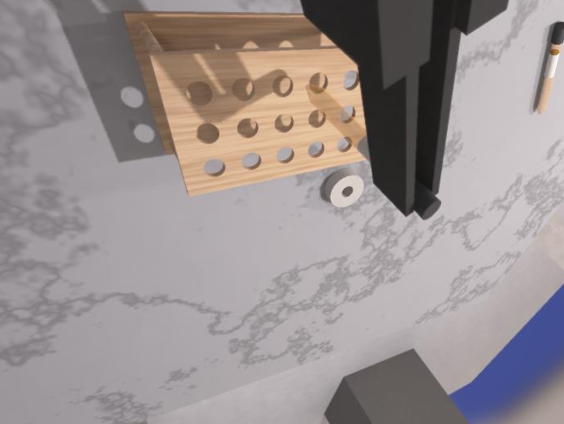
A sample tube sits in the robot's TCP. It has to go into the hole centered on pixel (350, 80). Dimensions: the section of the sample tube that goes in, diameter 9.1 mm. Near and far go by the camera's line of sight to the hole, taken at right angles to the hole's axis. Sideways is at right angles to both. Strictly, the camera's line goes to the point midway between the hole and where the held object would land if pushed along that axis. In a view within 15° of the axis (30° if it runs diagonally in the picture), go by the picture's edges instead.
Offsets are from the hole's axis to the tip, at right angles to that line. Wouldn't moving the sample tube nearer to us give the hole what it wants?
No
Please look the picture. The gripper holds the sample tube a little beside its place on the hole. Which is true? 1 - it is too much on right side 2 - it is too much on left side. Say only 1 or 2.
2
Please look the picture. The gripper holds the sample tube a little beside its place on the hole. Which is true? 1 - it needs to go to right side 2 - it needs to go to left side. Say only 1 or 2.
1
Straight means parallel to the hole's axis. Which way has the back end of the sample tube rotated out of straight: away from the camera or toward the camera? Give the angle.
Away from the camera, 11°
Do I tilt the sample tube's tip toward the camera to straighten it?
No.
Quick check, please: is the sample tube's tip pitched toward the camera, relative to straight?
Yes
